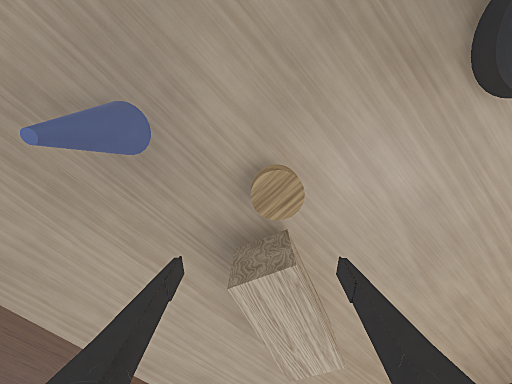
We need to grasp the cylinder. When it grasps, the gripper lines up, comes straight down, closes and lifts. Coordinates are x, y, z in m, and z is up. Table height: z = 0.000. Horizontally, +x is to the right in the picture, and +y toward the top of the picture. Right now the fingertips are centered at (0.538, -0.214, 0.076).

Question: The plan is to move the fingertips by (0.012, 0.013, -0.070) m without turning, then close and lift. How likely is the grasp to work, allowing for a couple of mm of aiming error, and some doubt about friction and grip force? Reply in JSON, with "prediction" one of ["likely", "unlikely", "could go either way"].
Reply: {"prediction": "could go either way"}

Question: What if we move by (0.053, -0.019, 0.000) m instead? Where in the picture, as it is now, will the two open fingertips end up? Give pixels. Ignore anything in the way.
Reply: (262, 288) and (411, 289)

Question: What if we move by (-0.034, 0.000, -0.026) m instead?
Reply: (152, 241) and (280, 241)
